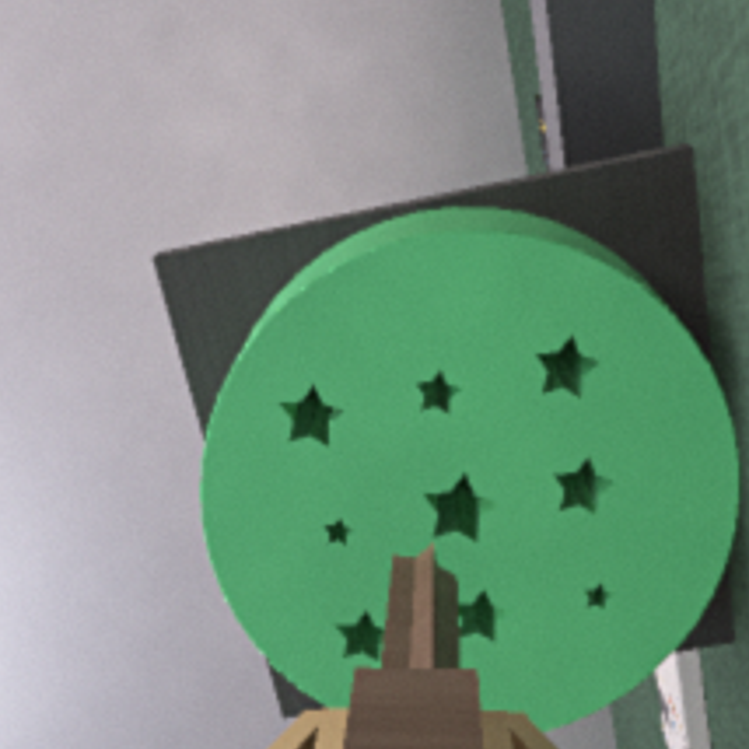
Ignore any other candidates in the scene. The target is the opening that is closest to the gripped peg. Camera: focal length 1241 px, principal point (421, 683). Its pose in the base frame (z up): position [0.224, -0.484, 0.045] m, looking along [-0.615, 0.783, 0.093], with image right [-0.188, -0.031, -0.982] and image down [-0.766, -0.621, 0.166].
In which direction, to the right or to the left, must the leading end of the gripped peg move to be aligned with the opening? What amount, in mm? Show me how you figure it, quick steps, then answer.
Tip at (421, 574), opening at (437, 393)
Gap along the axis ≈ 85.1 mm
Pushed straight in, it lands at (423, 387)
Its miss has a component of 14.0 px to the left
Scale that way ≈ 5.57 px/mm
Offset = 14.0 / 5.57 = 2.5 mm
So: right, 2.5 mm
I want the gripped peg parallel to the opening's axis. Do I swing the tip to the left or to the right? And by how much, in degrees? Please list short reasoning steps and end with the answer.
Tip at (421, 574)
30 mm back along its center line: (417, 677)
If it were straight, that would be at (420, 695)
The difference has a component of 2.8 px to the left
At about 10.28 px/mm, that's 2.8 / 10.28 = 0.3 mm
Its back end leans asin(0.3 / 30) = 1° that way, so its tip points to the right
So: left, 1 deg
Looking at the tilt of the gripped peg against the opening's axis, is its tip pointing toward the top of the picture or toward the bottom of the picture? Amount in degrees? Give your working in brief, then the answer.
Tip at (421, 574)
30 mm back along its center line: (417, 677)
If it were straight, that would be at (420, 695)
The difference has a component of 17.5 px toward the top of the picture
At about 9.05 px/mm, that's 17.5 / 9.05 = 1.9 mm
Its back end leans asin(1.9 / 30) = 4° that way, so its tip points toward the bottom of the picture
So: down, 4 deg
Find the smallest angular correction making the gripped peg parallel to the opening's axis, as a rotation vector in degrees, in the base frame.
[0, 0, -4]
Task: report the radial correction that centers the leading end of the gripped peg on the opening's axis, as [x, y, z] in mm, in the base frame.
[-1.5, -0.3, -2.3]
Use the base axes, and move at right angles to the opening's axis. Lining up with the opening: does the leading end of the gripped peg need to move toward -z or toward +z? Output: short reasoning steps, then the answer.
Move to the right ≈ 2.5 mm, along [-0.19, -0.03, -0.98]
Move toward the bottom of the picture ≈ 1.1 mm, along [-0.97, -0.18, 0.19]
z: 2.5 × -0.98 + 1.1 × 0.19 = -2.2 mm
So: -z
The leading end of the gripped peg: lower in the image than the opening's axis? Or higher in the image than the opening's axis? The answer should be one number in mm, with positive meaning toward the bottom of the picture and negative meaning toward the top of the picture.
-1.1
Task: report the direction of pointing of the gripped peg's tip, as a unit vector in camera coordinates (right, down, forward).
[0.01, -0.41, 0.91]
